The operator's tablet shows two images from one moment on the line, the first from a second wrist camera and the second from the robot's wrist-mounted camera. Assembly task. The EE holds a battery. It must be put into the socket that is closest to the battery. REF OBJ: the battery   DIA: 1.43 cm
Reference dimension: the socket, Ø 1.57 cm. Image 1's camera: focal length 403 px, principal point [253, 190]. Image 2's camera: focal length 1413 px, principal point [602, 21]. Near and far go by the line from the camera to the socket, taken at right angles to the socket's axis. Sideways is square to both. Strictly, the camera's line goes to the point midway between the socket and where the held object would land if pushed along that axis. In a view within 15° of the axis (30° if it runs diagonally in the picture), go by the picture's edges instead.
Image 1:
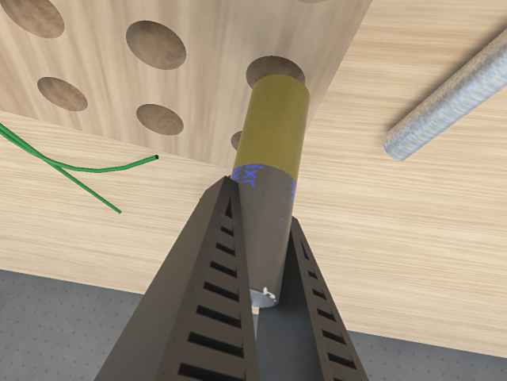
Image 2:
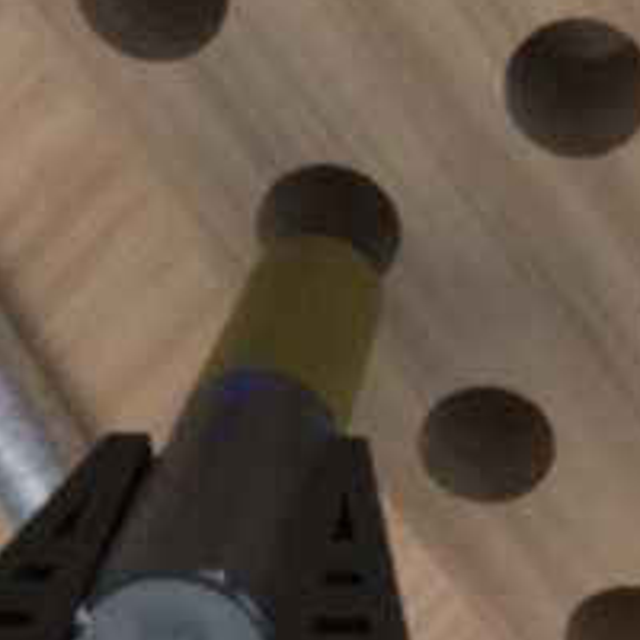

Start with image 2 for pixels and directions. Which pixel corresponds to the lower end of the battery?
[315, 295]
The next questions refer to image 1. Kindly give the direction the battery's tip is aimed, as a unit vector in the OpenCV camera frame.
[0.19, -0.86, 0.47]
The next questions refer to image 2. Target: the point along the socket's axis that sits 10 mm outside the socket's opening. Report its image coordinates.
[309, 276]
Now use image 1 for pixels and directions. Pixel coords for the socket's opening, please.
[275, 79]
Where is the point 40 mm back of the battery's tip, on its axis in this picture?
[250, 247]
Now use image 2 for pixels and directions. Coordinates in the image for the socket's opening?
[328, 230]
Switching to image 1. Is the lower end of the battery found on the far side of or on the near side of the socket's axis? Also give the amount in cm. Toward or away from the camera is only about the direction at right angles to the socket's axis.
near side, 0.29 cm
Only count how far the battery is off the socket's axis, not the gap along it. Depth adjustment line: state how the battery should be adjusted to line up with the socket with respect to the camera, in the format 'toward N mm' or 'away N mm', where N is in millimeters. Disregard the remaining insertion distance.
away 2.9 mm
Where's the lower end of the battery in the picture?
[281, 95]
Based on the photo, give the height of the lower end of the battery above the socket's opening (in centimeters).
0.74 cm
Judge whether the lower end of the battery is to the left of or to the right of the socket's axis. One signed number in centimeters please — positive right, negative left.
+0.23
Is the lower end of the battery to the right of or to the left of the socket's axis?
right
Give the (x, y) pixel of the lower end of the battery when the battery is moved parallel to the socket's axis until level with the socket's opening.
[285, 73]
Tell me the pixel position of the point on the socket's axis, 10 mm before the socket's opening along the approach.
[268, 108]
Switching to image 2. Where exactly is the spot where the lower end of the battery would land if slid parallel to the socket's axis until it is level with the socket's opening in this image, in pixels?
[329, 261]
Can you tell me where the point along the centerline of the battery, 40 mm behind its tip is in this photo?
[212, 559]
